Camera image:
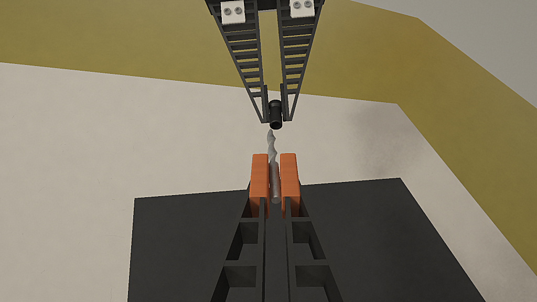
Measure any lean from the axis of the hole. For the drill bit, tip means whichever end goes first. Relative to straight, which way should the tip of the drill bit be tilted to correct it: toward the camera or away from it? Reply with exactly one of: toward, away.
toward

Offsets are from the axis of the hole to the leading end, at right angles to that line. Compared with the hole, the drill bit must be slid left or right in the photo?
Right

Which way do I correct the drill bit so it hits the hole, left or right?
right

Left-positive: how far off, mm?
3.7 mm

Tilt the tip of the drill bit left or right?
Right

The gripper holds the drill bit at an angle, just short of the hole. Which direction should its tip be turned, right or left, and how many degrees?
Right, 2 degrees
